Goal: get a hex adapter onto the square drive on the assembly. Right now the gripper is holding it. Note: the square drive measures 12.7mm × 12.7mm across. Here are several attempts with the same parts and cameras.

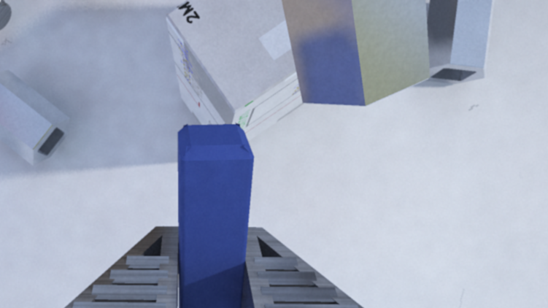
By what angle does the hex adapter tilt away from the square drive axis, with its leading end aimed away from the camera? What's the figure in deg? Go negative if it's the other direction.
5

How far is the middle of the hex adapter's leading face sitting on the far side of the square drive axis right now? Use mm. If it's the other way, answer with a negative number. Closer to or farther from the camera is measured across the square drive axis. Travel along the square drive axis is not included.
20

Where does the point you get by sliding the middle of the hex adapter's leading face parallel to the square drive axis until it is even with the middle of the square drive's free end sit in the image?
(356, 105)

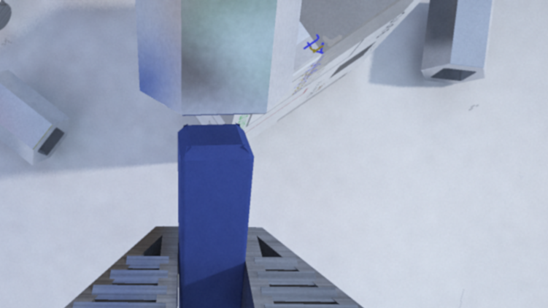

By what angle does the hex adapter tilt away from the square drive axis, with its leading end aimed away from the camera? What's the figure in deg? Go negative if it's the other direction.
0

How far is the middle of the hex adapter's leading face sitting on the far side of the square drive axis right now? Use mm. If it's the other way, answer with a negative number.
0

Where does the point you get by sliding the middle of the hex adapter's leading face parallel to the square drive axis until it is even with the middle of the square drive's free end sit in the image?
(214, 134)

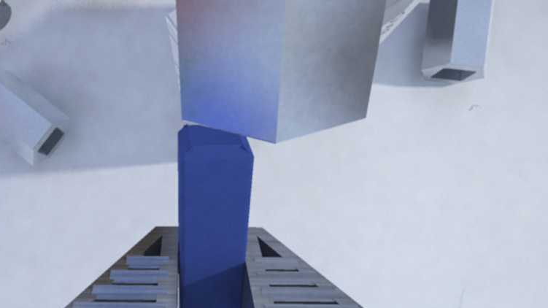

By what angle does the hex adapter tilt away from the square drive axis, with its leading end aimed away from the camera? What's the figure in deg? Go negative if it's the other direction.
2

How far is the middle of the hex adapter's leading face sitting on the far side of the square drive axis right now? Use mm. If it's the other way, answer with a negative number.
-17

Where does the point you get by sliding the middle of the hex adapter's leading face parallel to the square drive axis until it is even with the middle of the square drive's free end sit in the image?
(260, 184)

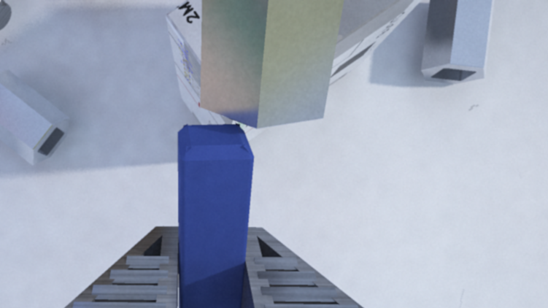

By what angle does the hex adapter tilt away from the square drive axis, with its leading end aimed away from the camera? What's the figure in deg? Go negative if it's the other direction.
4

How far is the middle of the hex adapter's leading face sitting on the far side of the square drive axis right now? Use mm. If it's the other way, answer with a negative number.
12

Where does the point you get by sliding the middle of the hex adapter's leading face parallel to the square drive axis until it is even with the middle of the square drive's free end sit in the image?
(262, 112)

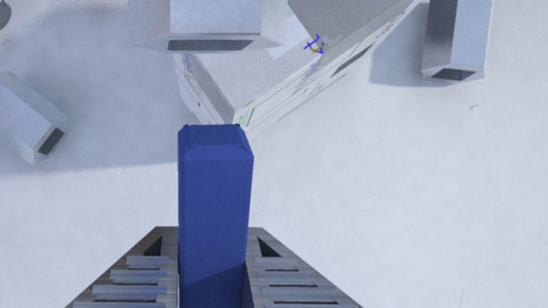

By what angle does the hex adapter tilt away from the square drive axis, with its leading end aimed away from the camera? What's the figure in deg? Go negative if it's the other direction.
-22

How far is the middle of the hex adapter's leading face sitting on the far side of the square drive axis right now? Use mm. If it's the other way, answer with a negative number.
1

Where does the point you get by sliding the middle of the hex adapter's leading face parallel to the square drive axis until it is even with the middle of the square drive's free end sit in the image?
(205, 132)
